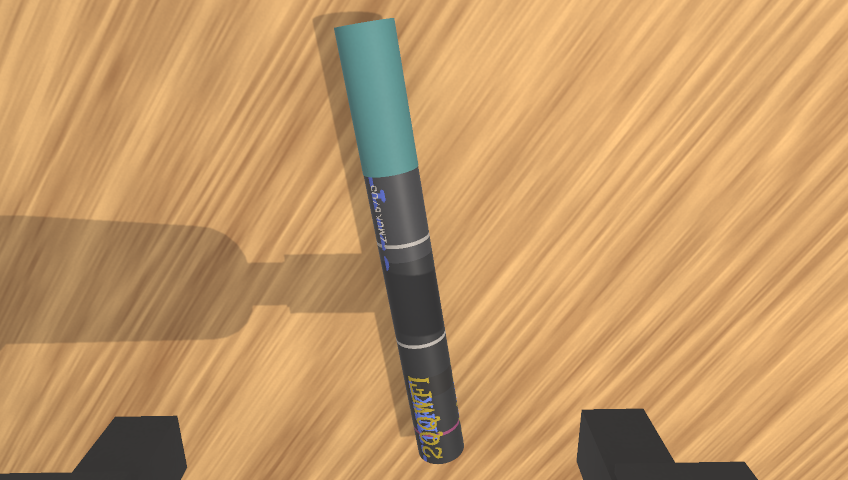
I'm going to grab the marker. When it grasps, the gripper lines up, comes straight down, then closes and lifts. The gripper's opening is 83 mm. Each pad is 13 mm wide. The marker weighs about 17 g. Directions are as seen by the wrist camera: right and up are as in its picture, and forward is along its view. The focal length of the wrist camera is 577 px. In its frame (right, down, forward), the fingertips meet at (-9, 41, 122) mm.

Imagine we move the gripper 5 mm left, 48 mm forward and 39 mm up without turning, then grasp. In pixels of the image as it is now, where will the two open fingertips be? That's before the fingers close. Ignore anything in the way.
(234, 247) and (515, 243)

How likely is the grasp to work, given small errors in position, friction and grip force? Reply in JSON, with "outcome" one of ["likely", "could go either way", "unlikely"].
{"outcome": "unlikely"}
